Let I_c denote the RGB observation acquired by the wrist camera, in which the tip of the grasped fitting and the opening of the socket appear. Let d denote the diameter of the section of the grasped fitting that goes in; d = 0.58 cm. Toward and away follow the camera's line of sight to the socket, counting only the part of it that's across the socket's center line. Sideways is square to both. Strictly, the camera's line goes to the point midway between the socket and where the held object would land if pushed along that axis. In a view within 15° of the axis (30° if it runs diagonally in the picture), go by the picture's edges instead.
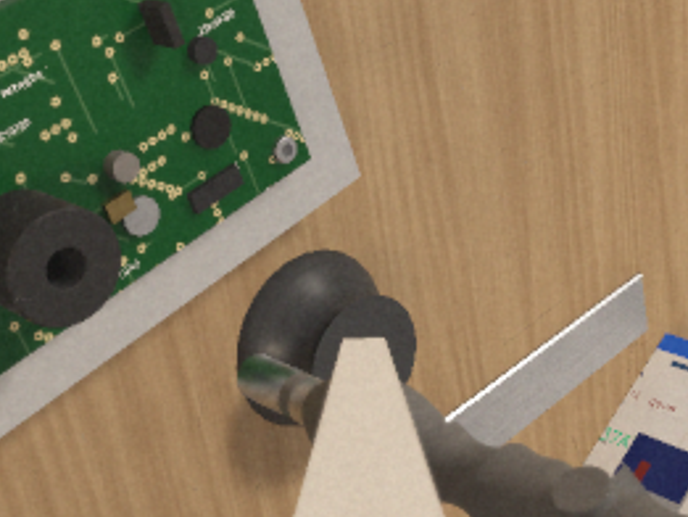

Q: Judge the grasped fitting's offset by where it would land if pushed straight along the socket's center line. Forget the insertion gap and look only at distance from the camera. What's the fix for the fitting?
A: Move it toward the camera.

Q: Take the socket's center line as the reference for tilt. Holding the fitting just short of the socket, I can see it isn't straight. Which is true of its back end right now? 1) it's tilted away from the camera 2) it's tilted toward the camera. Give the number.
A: 2

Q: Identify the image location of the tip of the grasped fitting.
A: [254, 375]

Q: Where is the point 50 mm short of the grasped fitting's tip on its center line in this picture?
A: [544, 509]

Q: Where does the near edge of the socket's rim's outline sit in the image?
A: [49, 260]

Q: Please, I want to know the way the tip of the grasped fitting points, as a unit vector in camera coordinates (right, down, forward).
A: [-0.70, -0.19, 0.69]

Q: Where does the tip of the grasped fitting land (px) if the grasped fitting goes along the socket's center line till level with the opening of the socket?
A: [69, 286]
